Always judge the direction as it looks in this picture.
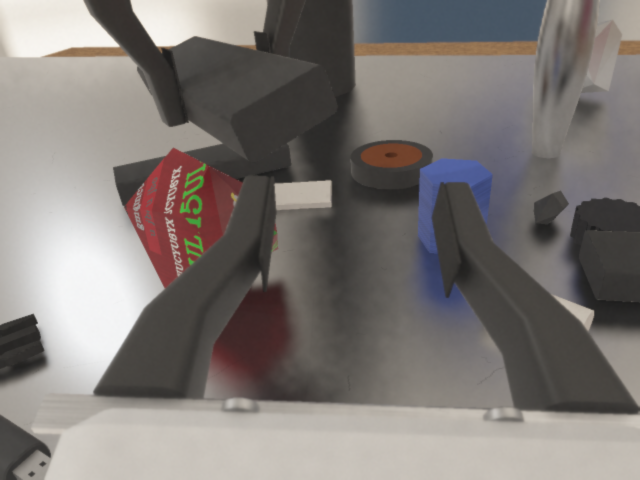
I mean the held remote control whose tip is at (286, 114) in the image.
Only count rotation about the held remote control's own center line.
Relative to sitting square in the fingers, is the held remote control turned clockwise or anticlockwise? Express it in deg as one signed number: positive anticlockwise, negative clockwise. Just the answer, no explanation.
15.8
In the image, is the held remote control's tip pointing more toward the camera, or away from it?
Toward
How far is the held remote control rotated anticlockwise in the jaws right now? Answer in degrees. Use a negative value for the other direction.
15.8
